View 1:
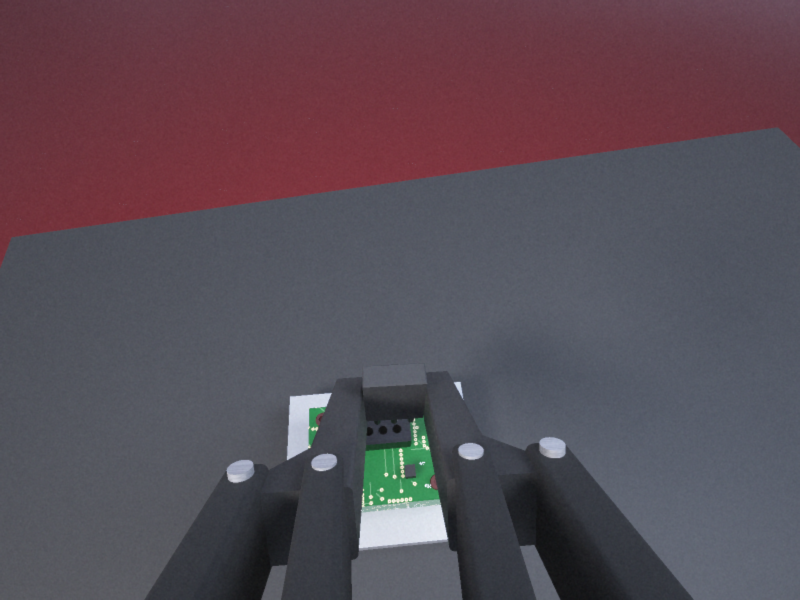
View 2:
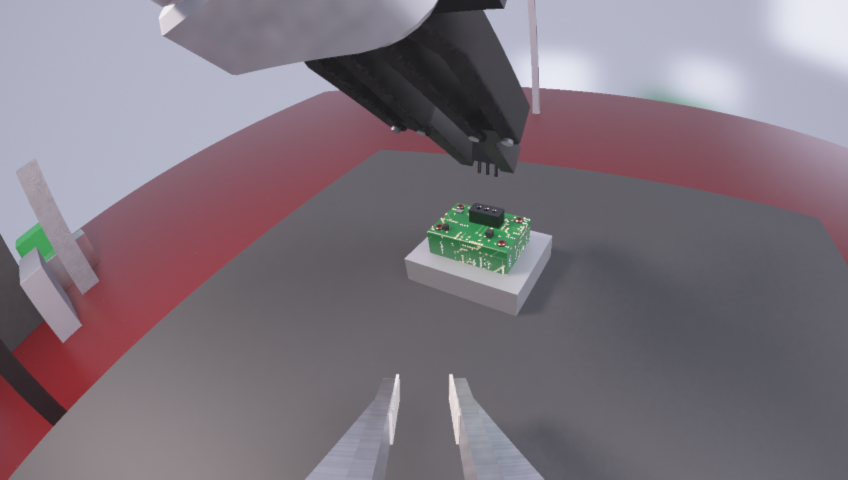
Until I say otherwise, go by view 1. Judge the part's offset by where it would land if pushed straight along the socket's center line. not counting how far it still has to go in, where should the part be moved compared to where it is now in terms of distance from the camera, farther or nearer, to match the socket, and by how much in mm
farther, 5.0 mm
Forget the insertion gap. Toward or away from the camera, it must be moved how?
Away from the camera
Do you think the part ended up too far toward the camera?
Yes
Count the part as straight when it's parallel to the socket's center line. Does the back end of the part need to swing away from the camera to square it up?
No
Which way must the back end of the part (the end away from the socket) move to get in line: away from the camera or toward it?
Toward it
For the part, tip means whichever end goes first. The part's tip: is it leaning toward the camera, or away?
toward
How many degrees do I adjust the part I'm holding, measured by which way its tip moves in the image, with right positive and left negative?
2°
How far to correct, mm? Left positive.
4.0 mm
